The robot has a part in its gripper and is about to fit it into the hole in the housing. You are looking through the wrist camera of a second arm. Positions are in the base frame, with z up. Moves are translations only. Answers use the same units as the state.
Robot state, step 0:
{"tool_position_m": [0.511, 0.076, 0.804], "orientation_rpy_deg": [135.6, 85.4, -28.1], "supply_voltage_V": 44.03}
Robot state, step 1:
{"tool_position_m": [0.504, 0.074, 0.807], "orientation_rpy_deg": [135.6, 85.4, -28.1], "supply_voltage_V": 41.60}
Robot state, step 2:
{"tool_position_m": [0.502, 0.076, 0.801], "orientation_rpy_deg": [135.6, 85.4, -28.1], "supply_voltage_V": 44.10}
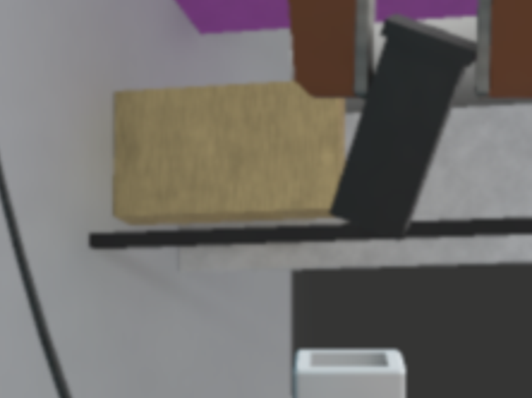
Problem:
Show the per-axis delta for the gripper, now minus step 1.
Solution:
[-0.002, 0.002, -0.006]
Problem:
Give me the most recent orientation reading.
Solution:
[135.6, 85.4, -28.1]
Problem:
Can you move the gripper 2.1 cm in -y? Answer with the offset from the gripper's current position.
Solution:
[0.000, -0.021, 0.000]
